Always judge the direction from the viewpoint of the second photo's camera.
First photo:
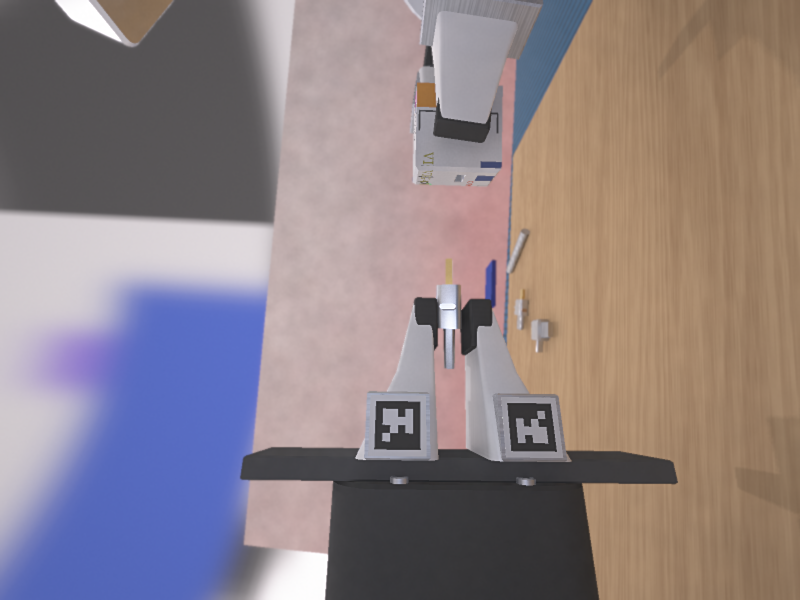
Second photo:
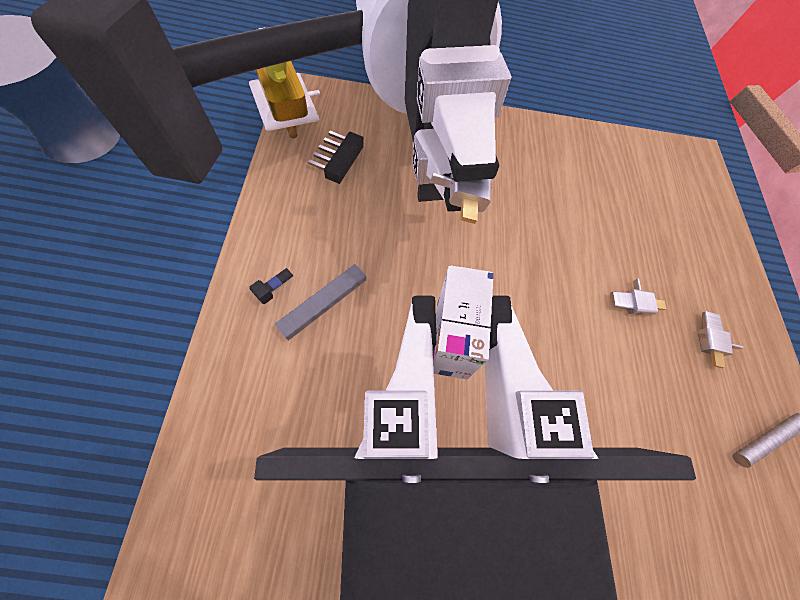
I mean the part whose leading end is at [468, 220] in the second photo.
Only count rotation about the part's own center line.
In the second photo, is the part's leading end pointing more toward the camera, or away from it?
Toward
